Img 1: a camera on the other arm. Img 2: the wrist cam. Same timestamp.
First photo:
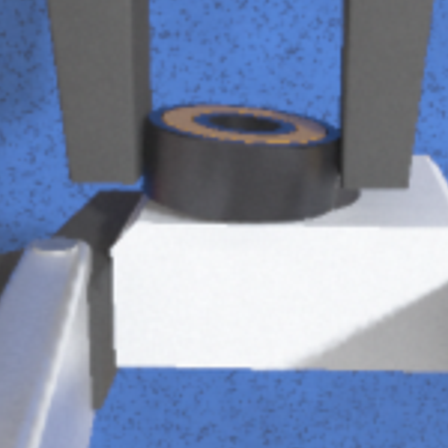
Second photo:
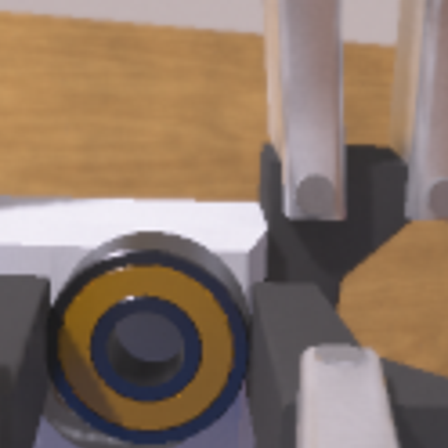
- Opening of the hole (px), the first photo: [266, 190]
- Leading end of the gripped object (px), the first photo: [238, 193]
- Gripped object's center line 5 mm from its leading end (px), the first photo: [242, 152]
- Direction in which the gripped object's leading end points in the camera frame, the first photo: [-0.10, 0.96, 0.27]
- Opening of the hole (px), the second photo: [125, 368]
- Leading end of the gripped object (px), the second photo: [152, 326]
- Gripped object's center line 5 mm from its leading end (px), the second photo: [148, 340]
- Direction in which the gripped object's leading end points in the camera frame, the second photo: [0.11, -0.29, 0.95]
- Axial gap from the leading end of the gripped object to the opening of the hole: 1 mm
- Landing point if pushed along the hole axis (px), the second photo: [152, 323]
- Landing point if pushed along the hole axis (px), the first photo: [238, 202]
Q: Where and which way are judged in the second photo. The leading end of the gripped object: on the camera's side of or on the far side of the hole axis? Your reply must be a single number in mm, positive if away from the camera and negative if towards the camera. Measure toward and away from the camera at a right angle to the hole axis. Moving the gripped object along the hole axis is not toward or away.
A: -6
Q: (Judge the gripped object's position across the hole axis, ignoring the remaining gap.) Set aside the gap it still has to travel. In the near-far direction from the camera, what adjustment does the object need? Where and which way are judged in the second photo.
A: Move it farther from the camera.
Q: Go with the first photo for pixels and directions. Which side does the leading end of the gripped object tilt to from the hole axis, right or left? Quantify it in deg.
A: 4.8° left
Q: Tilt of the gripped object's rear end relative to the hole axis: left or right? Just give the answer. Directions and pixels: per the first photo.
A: Right
